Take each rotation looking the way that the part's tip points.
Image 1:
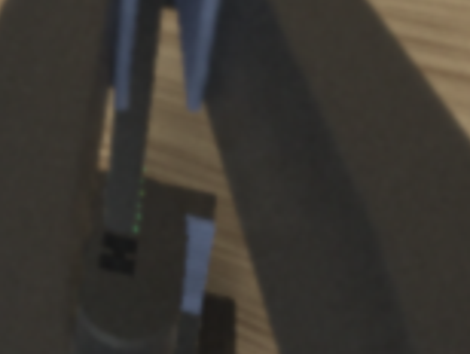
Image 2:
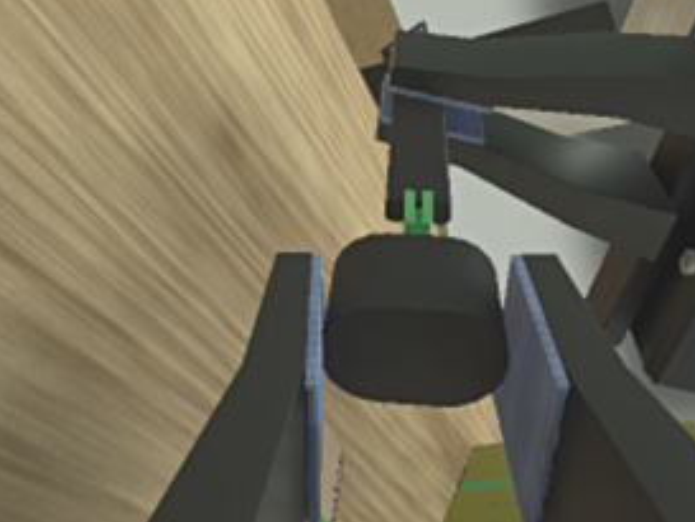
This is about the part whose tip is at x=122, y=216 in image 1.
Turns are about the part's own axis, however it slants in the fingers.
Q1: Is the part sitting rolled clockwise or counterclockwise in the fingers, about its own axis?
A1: clockwise
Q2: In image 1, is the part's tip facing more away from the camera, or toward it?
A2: away
